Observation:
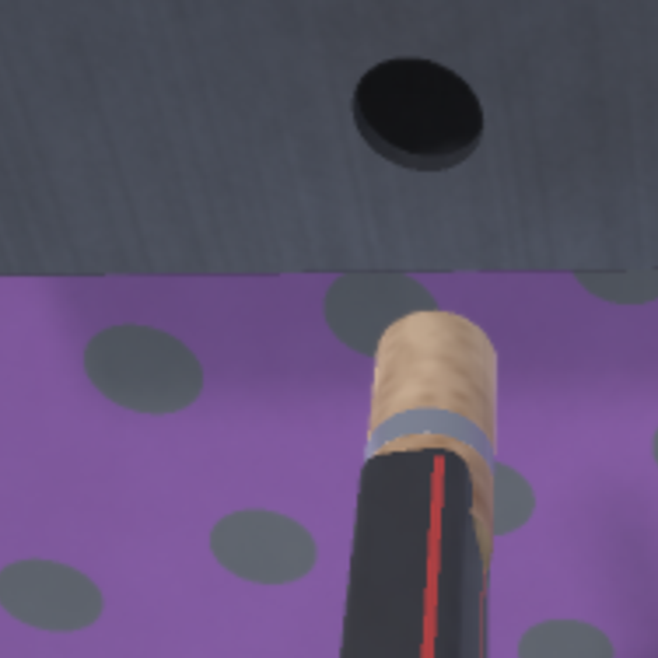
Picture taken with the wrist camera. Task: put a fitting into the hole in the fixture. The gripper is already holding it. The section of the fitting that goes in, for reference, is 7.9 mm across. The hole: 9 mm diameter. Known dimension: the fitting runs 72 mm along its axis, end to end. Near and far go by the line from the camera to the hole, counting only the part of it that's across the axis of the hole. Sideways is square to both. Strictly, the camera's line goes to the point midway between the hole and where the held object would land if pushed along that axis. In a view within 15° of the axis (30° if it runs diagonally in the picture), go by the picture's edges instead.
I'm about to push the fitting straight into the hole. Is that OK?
No. Swing the fitting's rear end 4° left and 5° away from the camera, pivoting on its tip. Move the fitting 0.0048 m left and 0.0098 m toward the camera. Then slide it straight in.

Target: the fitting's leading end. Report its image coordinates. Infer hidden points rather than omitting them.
(437, 357)

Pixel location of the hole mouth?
(418, 115)

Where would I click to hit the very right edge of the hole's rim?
(482, 134)

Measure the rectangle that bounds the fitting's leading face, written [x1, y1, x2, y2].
[377, 308, 495, 404]

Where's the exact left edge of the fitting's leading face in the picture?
(378, 344)

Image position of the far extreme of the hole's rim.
(406, 168)

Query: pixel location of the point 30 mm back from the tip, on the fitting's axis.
(419, 640)

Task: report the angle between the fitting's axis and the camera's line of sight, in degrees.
32°

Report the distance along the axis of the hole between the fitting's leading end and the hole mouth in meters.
0.0140 m

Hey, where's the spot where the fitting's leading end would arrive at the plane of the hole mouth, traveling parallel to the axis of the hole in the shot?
(460, 245)

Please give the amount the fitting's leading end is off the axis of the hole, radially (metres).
0.0109 m

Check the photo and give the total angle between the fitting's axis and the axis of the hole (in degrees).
7°
